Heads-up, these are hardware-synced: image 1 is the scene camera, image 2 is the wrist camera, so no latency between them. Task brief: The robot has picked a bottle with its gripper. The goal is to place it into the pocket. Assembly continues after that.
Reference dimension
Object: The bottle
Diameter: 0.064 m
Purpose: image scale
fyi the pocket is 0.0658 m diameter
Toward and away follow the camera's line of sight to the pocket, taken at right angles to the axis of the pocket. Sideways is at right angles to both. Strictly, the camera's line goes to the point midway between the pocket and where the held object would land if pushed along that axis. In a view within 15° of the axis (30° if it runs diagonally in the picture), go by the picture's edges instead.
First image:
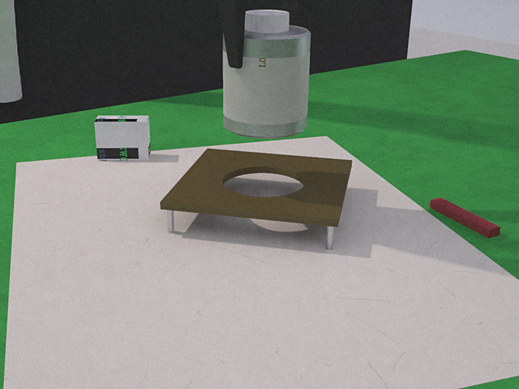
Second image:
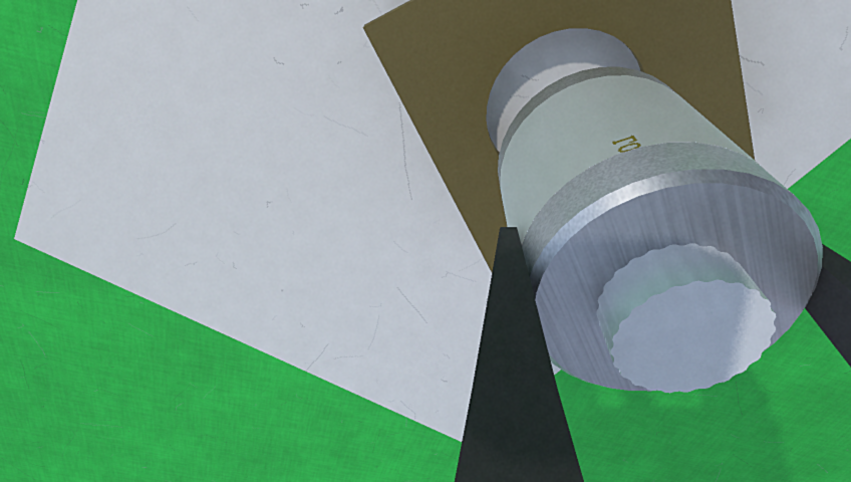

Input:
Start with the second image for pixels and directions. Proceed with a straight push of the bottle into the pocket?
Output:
Yes. It's lined up and straight, so slide it straight in.
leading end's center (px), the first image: [264, 126]
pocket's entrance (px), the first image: [263, 180]
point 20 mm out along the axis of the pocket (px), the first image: [264, 157]
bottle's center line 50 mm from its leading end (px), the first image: [266, 61]
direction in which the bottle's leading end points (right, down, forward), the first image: [-0.02, 0.92, 0.38]
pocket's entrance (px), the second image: [565, 112]
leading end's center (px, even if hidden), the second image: [591, 160]
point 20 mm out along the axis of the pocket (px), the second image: [576, 131]
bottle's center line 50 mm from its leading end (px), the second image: [637, 242]
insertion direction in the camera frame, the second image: [0.03, -0.56, 0.83]
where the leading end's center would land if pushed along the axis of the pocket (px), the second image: [565, 113]
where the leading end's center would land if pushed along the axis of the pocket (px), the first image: [264, 181]
